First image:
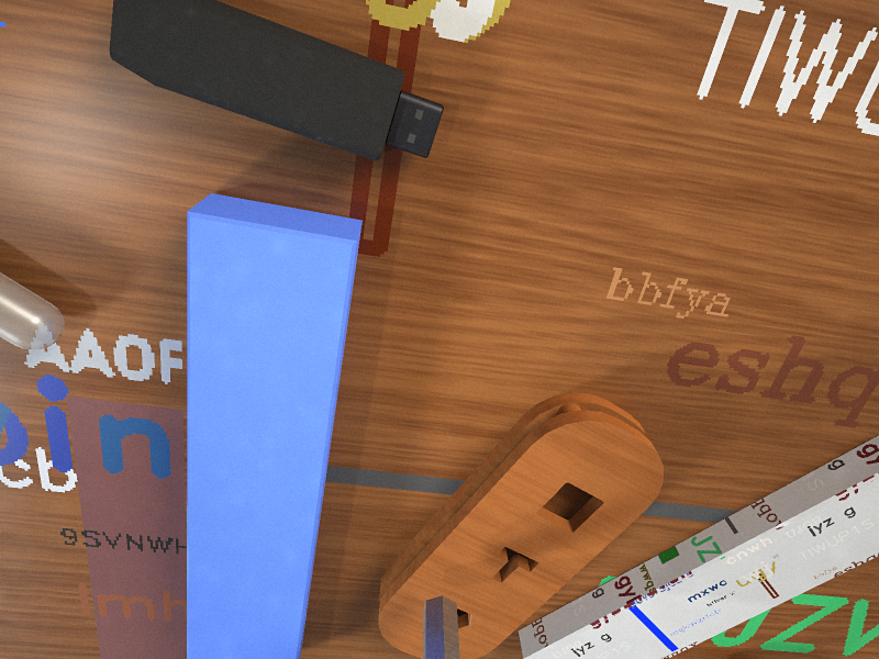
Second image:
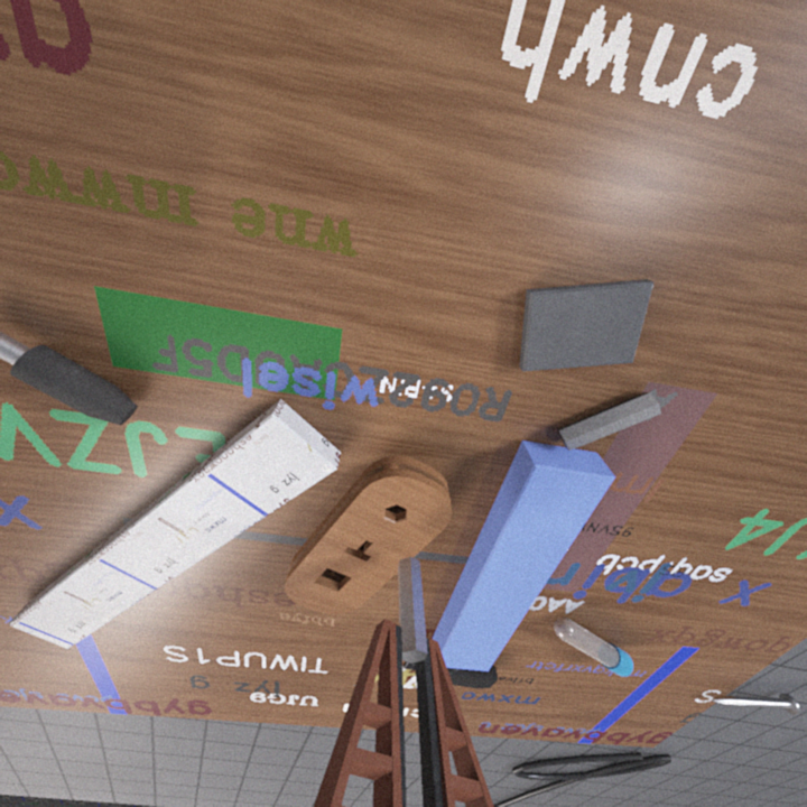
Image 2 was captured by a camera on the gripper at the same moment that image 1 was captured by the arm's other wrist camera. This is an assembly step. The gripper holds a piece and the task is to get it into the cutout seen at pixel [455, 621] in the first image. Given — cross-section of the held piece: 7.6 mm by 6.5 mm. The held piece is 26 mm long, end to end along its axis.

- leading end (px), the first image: [439, 608]
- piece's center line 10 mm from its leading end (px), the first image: [441, 653]
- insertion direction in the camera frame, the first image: [-0.05, -0.45, 0.89]
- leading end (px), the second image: [408, 563]
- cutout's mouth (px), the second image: [396, 514]
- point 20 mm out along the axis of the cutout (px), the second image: [395, 571]
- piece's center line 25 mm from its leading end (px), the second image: [413, 651]
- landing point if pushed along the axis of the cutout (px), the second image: [408, 544]
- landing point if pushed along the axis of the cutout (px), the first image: [438, 578]

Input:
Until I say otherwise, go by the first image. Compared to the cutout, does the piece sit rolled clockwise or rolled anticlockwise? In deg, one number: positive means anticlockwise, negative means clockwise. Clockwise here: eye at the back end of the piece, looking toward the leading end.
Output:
-4

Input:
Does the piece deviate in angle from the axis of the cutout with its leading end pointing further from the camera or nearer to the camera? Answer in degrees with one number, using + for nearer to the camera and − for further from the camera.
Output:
-2

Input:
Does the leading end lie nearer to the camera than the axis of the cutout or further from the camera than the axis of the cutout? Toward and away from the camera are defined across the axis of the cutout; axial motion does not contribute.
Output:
nearer
